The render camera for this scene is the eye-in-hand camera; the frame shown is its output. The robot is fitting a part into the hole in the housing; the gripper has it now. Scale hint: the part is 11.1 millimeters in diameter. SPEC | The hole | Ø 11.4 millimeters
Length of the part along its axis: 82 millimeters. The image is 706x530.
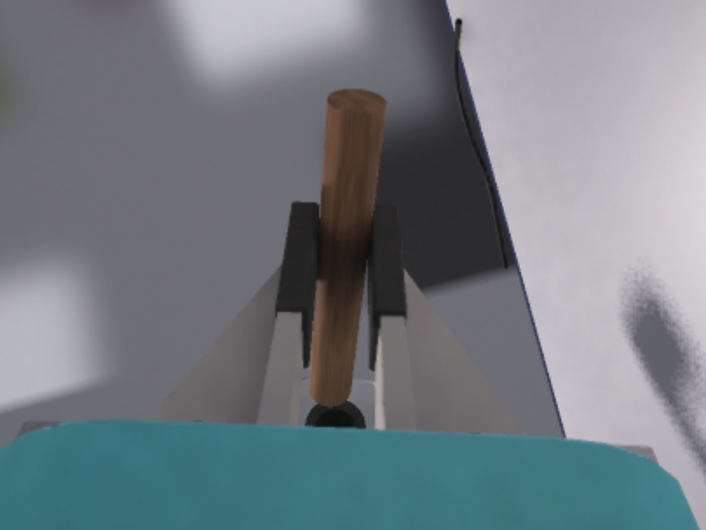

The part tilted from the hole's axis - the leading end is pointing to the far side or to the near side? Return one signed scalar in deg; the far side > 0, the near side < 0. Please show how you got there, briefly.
If it were straight, the part would be seen about 37° from end-on
It's seen about 36° from end-on
Its back end leans 37 - 36 = 1° to the near side, so its leading end points to the far side
Answer: 1
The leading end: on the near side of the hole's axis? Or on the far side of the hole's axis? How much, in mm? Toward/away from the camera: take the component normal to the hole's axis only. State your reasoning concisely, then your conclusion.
Leading end at [329, 387], hole at [335, 425]
Gap along the axis ≈ 17.3 mm
Pushed straight in, it lands at [328, 428]
Its miss has a component of 3.8 px to the near side
Scale that way ≈ 3.4 px/mm
Offset = 3.8 / 3.4 = 1.1 mm
Answer: 1.1 mm to the near side
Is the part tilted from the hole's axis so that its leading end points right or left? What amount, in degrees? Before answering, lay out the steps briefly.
Leading end at [329, 387]
50 mm back along its center line: [344, 236]
If it were straight, that would be at [333, 233]
The difference has a component of 10.4 px right
At about 4.64 px/mm, that's 10.4 / 4.64 = 2.2 mm
Its back end leans asin(2.2 / 50) = 3° that way, so its leading end points left
Answer: 3° left
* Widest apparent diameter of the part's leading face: 43 px
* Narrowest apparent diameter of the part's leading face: 38 px
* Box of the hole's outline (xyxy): [314, 406, 355, 445]
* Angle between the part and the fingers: 96°
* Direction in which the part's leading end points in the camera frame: [-0.07, 0.87, 0.49]
